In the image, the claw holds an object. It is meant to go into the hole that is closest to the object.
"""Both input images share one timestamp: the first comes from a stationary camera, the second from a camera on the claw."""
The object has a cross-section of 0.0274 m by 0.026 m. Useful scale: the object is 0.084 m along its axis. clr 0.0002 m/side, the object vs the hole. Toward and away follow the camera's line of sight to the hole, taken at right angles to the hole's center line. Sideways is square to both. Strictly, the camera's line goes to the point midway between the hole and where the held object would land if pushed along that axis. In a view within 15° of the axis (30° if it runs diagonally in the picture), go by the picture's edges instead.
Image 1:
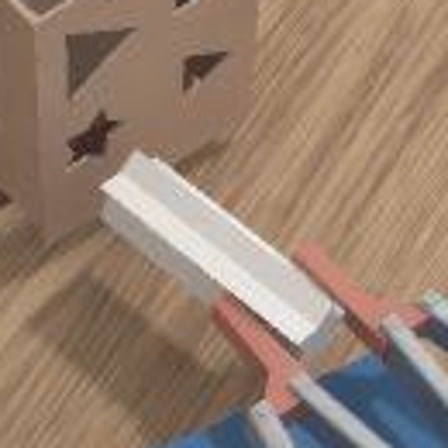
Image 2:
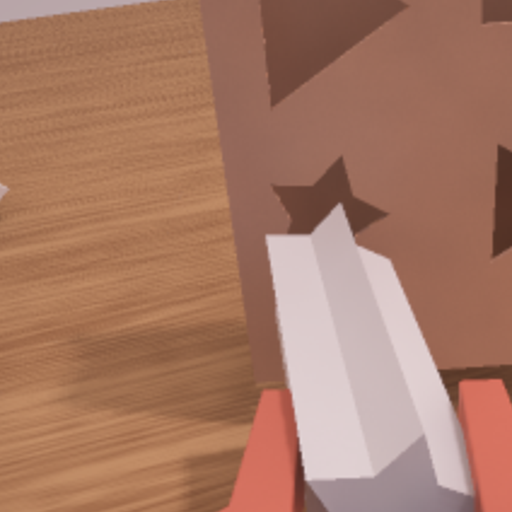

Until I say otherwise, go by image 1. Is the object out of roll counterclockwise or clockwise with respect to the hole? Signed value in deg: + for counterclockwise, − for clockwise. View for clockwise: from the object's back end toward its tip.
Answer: 0

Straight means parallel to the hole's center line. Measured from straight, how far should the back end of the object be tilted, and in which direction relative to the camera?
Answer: 3°, toward the camera

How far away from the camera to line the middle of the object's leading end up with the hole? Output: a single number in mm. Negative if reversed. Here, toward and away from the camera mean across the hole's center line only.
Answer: -3

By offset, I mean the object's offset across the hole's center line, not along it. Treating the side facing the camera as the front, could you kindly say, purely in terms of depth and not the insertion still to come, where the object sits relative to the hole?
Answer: Behind it
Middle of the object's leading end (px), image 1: (125, 181)
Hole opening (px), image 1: (93, 140)
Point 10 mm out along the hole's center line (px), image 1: (112, 158)
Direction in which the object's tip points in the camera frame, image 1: [-0.69, -0.56, 0.46]
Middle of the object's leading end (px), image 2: (324, 267)
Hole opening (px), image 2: (325, 219)
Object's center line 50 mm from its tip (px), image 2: (358, 389)
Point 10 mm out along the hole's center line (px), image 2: (326, 235)
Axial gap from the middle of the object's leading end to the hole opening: 18 mm
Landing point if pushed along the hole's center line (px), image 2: (322, 236)
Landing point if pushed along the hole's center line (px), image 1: (91, 149)

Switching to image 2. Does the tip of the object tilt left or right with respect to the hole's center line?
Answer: Left

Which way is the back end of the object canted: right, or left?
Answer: It's canted right.
